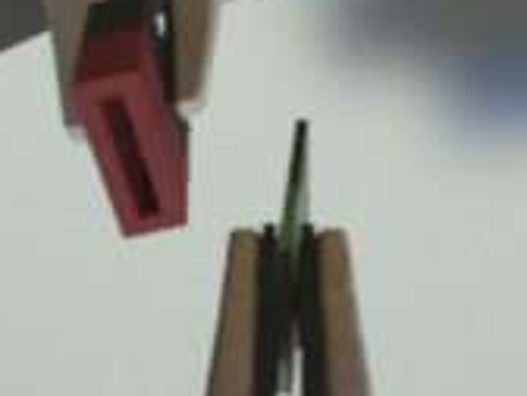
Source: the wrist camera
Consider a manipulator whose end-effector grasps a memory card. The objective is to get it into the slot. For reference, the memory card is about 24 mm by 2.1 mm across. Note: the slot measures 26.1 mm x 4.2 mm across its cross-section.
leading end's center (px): (302, 183)
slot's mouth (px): (130, 158)
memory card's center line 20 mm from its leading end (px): (292, 263)
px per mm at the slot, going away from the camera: 4.7
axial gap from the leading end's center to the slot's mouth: 12 mm
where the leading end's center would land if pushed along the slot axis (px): (296, 138)
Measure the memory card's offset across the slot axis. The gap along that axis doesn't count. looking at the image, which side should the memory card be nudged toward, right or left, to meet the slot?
left
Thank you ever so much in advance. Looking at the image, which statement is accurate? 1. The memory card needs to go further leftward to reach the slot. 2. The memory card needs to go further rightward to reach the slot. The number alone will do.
1
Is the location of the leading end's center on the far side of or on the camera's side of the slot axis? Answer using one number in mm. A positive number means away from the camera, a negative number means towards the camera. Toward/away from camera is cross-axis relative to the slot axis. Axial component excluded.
-3
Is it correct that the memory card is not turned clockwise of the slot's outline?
No
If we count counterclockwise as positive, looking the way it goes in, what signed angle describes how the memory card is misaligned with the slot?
-12°
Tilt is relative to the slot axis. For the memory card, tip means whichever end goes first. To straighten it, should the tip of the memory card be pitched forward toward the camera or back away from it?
The tip should be pitched forward toward the camera.
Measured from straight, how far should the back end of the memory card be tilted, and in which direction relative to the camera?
6°, away from the camera
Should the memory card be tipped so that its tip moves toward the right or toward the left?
Its tip should move toward the left.
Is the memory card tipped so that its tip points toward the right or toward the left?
Its tip points toward the right.
